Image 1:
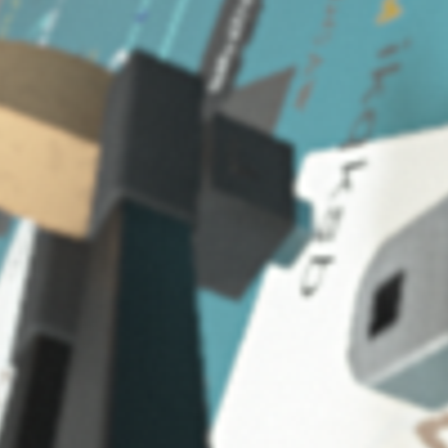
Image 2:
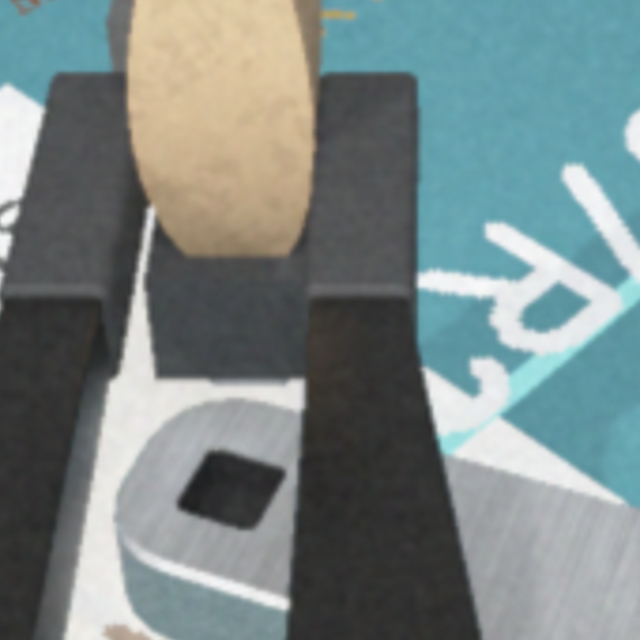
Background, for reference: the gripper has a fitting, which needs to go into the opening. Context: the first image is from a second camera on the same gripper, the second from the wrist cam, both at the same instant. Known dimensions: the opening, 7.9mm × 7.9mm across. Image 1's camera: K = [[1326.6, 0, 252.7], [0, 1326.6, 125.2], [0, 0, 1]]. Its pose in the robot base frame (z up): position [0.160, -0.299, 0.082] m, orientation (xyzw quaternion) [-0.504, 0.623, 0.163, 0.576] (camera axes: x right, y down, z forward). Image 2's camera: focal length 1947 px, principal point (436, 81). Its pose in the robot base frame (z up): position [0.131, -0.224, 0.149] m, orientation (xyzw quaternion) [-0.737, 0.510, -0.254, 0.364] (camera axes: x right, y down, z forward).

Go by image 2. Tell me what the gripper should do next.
Roll the fitting 20.5° clockwise, as seen from its rear end. Shift the fitting 2.8 mm left and 3.0 mm closer to the camera. Then push it straight in.

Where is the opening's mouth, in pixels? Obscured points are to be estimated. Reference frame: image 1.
(385, 304)

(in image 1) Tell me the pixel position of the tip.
(302, 237)

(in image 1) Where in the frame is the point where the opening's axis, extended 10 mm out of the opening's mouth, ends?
(317, 277)

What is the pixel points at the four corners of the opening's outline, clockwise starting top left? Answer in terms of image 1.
(373, 287), (405, 266), (398, 322), (366, 342)

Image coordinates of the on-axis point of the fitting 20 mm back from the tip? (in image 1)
(157, 178)

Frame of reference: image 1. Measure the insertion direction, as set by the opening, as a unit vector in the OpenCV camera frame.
[0.88, 0.38, 0.28]

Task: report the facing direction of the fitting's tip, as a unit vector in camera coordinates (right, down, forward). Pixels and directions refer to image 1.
[0.88, 0.38, 0.28]

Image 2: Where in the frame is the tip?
(252, 358)

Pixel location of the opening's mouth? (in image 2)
(231, 488)

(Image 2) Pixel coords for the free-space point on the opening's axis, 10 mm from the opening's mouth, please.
(224, 412)

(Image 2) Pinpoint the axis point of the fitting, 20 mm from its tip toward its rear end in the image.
(239, 186)

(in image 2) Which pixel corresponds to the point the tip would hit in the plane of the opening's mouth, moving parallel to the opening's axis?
(260, 460)

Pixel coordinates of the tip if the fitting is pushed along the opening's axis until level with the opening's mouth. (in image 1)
(393, 274)

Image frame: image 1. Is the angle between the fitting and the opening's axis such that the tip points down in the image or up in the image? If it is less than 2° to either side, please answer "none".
none

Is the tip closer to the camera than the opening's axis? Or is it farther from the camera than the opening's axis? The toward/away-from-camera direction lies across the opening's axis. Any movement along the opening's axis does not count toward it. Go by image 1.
farther
